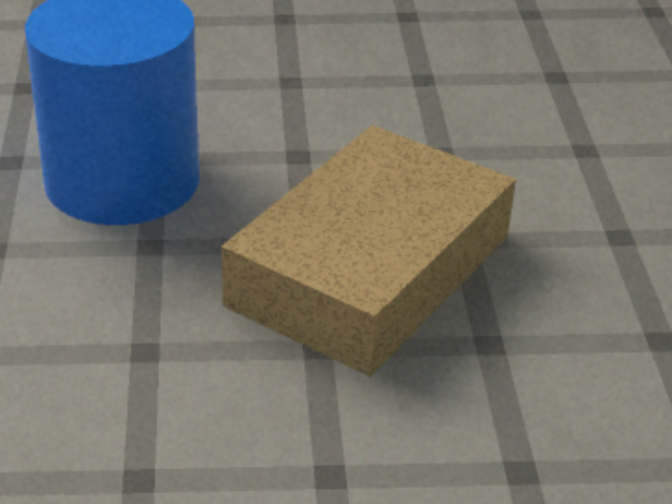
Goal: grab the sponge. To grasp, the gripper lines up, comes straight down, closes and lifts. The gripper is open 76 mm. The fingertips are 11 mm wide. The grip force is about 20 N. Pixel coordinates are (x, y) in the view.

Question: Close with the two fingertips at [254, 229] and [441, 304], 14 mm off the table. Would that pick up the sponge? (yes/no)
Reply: yes
